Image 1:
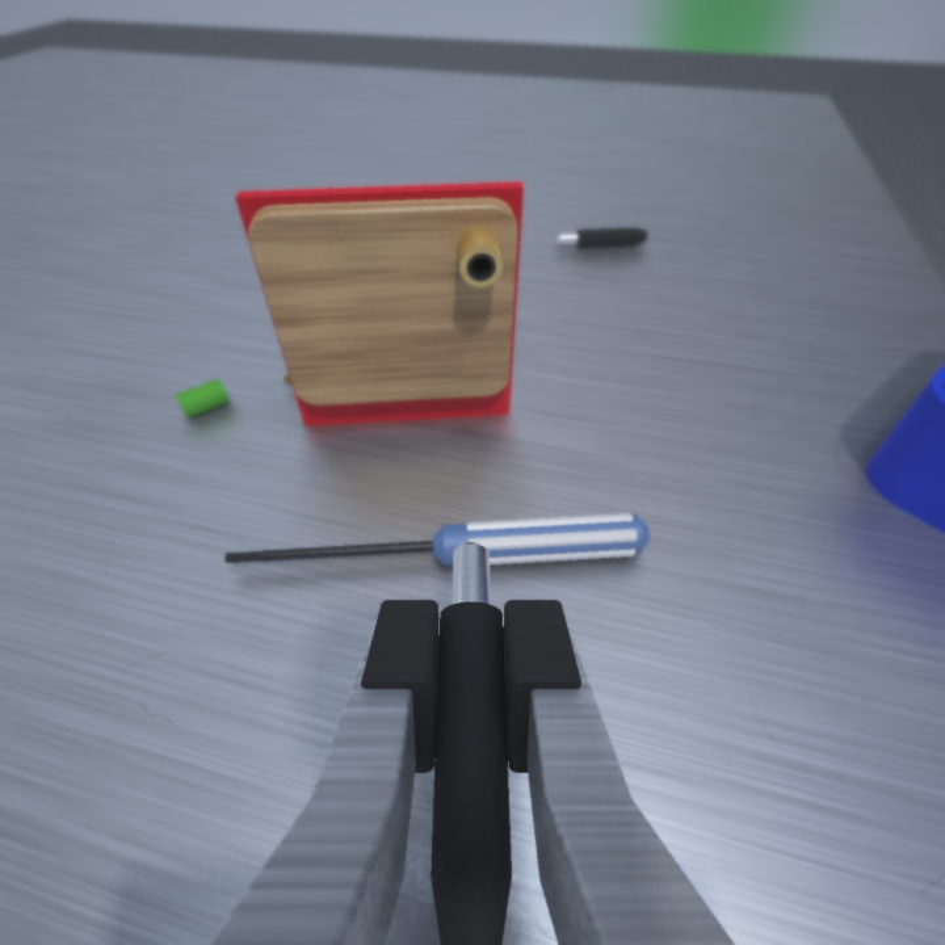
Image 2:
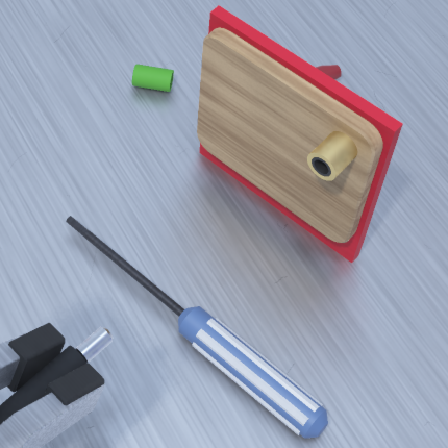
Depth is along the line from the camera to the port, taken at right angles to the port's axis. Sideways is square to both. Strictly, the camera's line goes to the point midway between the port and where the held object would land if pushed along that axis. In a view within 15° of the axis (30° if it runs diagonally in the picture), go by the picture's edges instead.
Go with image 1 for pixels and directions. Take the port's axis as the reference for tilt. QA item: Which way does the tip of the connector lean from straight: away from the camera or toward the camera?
The tip leans 4.2° toward the camera.

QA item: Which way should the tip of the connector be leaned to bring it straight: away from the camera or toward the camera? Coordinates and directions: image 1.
The tip should be leaned 4.2° away from the camera.

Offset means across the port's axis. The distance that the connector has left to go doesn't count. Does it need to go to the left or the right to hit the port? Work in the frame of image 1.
right

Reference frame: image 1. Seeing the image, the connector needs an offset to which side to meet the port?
The right

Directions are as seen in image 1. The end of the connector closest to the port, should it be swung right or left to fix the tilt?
It should be swung left.

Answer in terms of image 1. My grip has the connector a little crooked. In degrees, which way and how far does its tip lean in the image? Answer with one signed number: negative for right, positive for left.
-5.2°

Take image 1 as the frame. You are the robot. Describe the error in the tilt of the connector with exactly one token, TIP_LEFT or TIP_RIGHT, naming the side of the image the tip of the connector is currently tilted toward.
TIP_RIGHT
